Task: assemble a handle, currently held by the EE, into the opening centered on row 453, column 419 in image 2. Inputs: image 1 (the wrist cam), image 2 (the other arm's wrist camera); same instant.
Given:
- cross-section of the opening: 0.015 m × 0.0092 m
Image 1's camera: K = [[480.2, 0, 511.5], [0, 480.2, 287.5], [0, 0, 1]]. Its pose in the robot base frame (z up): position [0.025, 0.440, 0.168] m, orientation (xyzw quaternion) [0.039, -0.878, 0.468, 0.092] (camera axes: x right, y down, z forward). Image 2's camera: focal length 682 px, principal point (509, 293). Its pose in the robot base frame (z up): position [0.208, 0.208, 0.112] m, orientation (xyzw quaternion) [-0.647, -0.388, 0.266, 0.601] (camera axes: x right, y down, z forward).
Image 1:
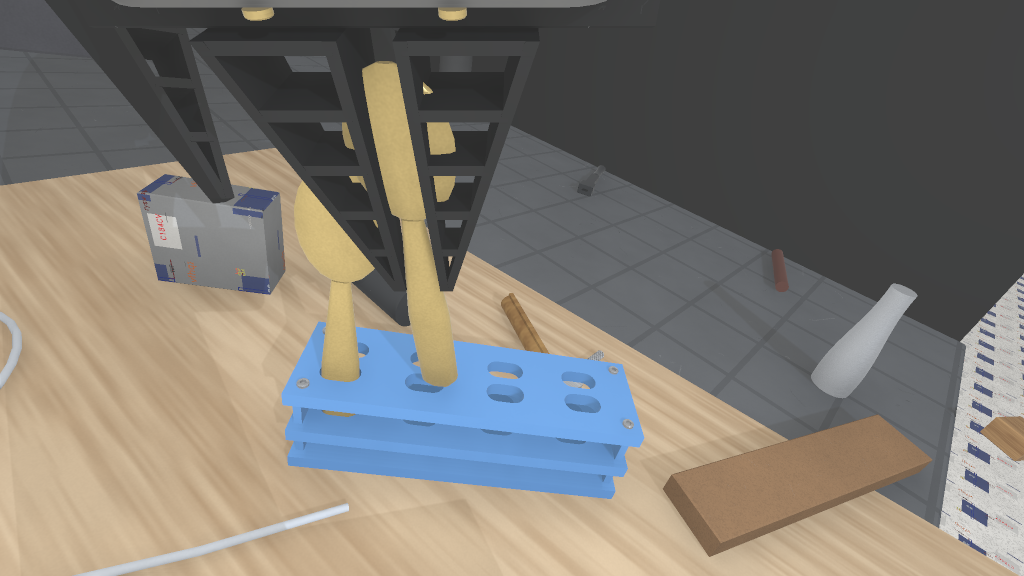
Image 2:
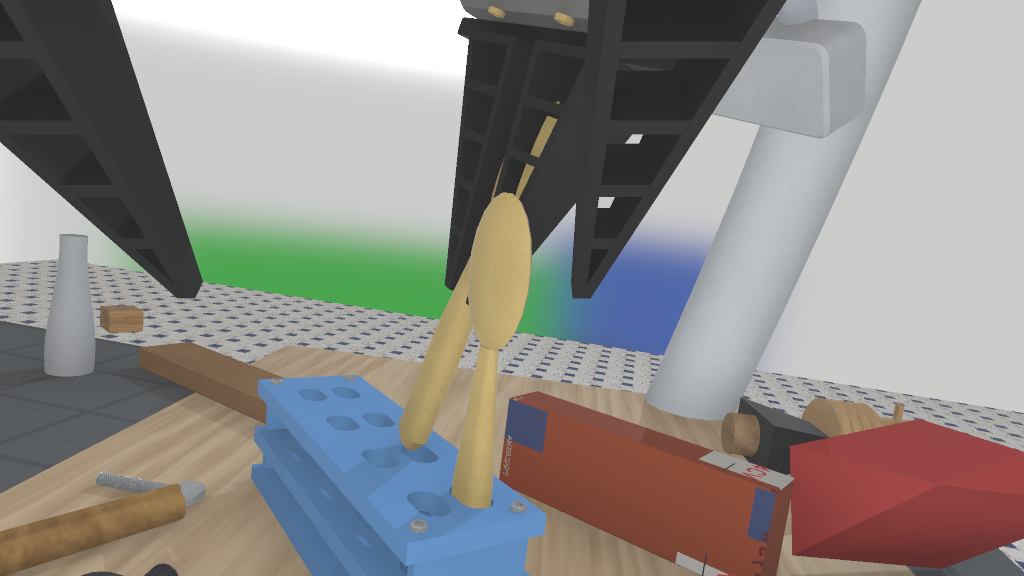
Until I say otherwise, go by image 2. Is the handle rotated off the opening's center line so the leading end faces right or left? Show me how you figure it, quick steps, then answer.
Leading end at (408, 443)
30 mm back along its center line: (441, 359)
If it were straight, that would be at (418, 351)
The difference has a component of 24.1 px right
At about 3.24 px/mm, that's 24.1 / 3.24 = 7.4 mm
Its top leans asin(7.4 / 30) = 14° that way, so its leading end points left
Final answer: Left
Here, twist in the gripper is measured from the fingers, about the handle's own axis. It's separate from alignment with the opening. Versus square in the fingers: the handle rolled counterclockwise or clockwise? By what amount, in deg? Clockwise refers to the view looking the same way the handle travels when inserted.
6° clockwise
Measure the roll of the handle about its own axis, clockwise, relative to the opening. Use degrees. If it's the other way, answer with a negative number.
6
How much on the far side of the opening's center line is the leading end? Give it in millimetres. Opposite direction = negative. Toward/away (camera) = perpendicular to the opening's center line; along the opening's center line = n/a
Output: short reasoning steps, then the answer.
Image 2: leading end at (408, 443), opening at (419, 453)
Image 1: leading end at (441, 381), opening at (424, 382)
Let g be the gap along the axis, d the offset away from image 2's camera, and s the offset to the right in image 2
s ≈ -3.7 mm
In image 2 it looks 2.8 mm out along the axis: 0.93 g + 0.37 d = 2.8
In image 1 it looks 6.1 mm across the axis (right is positive): 0.86 d - 0.51 s = 6.1
Solving: g = 1.1 mm, d = 4.9 mm
Final answer: 4.9
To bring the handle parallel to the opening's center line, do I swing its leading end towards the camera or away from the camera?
Towards
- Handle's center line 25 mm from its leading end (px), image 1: (433, 339)
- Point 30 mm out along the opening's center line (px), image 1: (433, 322)
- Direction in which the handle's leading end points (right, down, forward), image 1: [0.00, 0.72, 0.70]
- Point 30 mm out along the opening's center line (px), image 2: (429, 360)
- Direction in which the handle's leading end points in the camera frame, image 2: [-0.37, 0.91, 0.19]
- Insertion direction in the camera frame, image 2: [-0.12, 0.98, 0.14]
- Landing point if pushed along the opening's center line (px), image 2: (408, 446)
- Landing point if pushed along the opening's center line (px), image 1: (440, 383)
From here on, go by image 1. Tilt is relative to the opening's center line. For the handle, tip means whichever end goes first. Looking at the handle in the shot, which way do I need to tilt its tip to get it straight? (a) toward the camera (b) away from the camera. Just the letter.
a
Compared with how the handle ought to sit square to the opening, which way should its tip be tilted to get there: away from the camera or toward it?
Toward it
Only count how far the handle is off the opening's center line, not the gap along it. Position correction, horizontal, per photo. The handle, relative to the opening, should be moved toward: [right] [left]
Left
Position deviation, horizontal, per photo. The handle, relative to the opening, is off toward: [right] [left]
Right
